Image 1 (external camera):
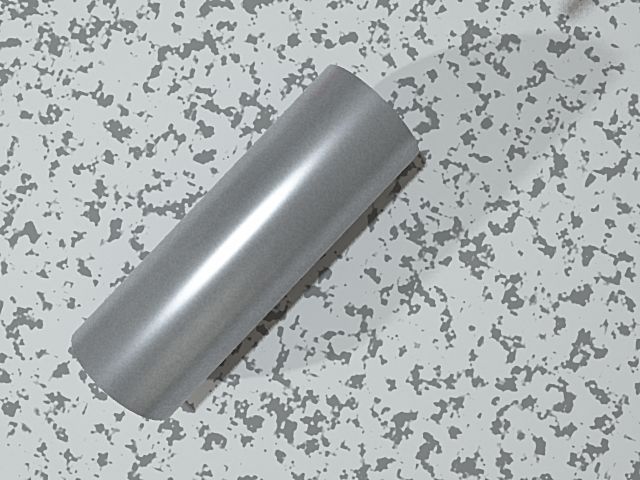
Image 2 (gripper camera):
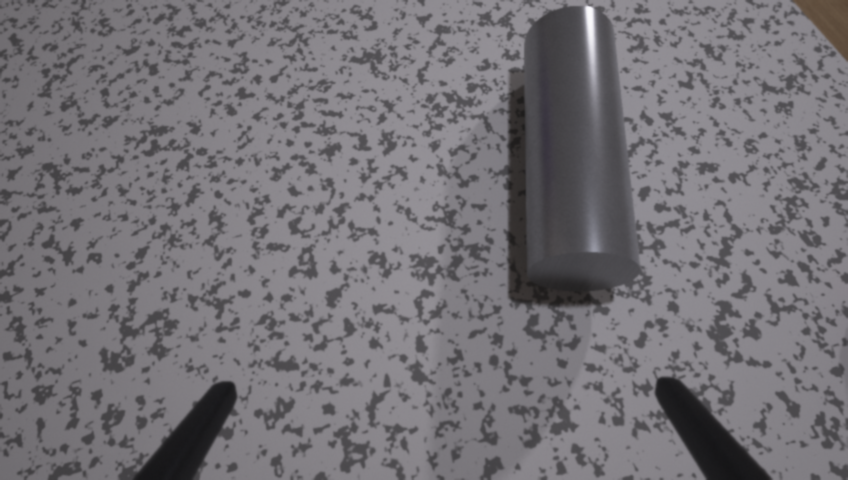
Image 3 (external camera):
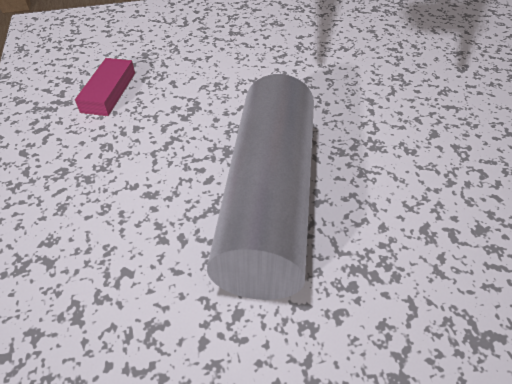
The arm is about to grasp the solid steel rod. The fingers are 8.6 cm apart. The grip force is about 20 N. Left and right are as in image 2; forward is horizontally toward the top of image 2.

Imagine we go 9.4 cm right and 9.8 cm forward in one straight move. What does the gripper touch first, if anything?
Nothing
